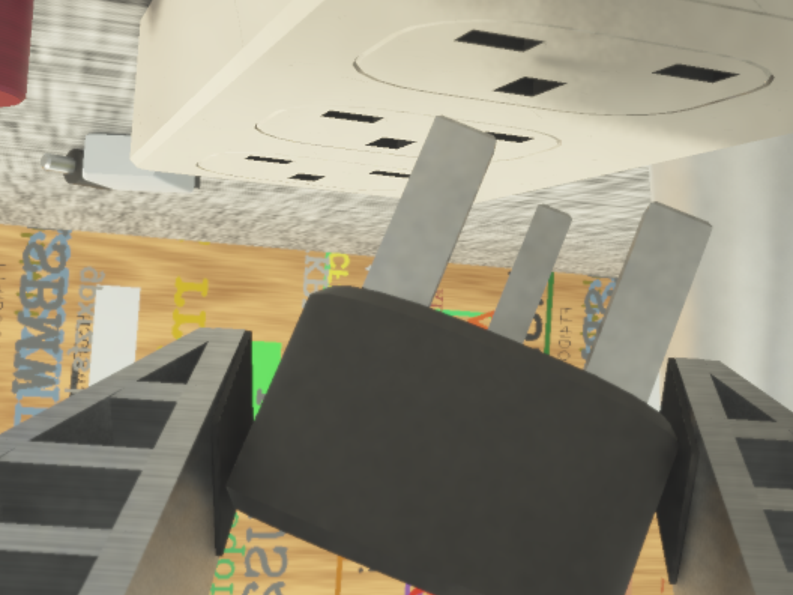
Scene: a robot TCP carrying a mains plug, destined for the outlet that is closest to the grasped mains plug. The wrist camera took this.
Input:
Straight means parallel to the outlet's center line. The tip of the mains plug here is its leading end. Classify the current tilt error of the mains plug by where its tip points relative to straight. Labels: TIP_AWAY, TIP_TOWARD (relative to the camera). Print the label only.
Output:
TIP_AWAY
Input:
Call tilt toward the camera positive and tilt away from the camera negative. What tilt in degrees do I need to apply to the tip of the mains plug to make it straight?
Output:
+10.6°
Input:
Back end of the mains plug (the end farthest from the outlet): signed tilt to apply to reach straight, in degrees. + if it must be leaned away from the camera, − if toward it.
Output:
10.6°
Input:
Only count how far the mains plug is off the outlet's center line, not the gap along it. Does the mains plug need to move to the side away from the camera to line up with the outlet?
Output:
Yes
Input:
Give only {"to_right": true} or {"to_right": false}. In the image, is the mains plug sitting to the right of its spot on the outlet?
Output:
{"to_right": true}
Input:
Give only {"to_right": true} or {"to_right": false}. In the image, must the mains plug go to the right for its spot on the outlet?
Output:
{"to_right": false}
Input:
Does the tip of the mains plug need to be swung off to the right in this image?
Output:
No.
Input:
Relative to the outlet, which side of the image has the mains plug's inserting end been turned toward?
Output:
Right
